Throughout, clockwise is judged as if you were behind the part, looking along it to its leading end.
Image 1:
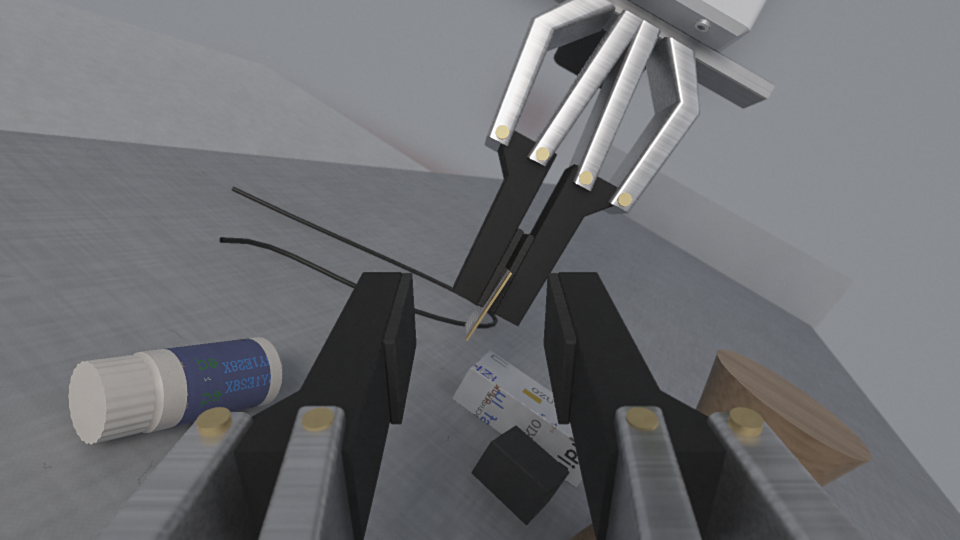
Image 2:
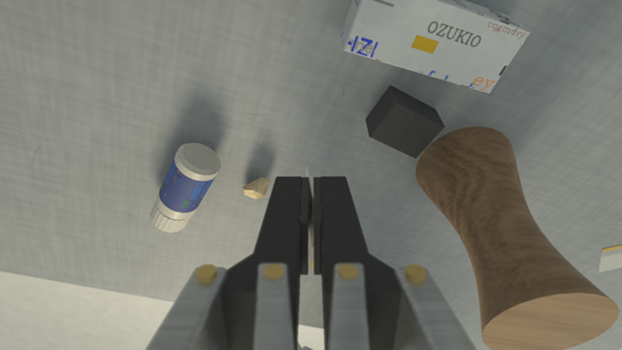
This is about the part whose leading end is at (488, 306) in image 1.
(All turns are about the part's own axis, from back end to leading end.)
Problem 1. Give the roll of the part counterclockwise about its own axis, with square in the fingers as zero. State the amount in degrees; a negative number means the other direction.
5
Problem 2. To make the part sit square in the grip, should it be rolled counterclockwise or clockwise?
Clockwise
